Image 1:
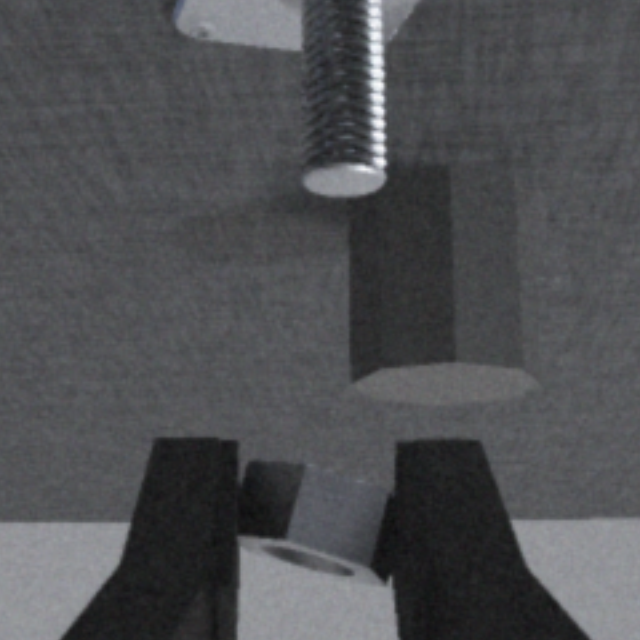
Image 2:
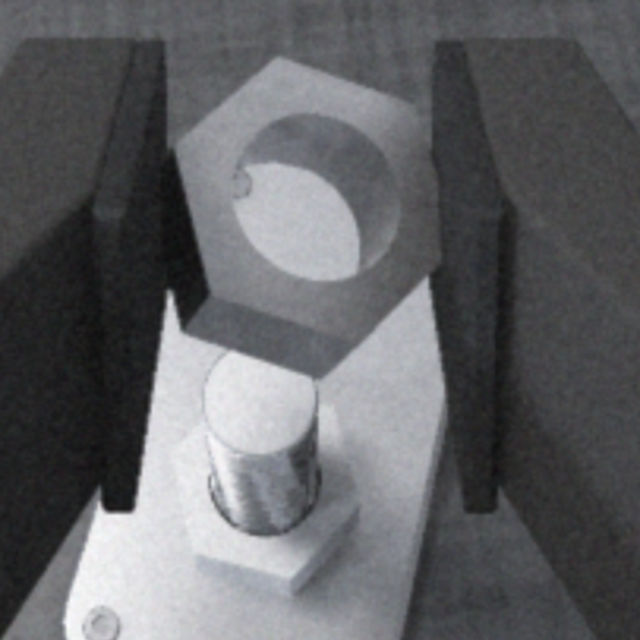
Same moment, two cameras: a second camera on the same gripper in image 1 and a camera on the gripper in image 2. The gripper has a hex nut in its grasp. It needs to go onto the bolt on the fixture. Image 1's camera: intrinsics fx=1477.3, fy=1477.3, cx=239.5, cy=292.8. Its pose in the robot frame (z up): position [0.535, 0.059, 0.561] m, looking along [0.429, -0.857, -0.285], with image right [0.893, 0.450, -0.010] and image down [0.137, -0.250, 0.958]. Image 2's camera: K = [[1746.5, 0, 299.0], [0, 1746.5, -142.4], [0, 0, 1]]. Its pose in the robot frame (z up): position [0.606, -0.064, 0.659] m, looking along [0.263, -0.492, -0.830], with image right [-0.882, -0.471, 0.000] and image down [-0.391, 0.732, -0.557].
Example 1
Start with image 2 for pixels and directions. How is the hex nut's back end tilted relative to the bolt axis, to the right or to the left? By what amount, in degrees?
Right, 15°
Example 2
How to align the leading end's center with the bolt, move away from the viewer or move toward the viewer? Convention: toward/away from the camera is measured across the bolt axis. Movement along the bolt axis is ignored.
Away
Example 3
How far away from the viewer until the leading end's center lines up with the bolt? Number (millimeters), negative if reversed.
0.8
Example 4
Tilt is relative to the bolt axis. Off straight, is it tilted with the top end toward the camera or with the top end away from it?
Top toward
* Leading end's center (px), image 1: (327, 485)
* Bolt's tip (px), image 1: (343, 183)
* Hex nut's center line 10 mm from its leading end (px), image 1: (307, 559)
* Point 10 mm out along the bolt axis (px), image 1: (344, 251)
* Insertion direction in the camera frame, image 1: [0.01, -0.96, 0.29]
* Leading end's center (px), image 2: (281, 240)
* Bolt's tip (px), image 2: (259, 397)
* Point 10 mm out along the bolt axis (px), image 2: (257, 364)
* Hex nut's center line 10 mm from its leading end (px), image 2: (316, 196)
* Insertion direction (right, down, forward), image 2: [0.00, 0.56, 0.83]
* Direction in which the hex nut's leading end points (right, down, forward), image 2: [-0.26, 0.50, 0.82]
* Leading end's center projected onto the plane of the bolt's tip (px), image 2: (285, 404)
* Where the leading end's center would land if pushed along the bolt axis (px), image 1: (325, 181)
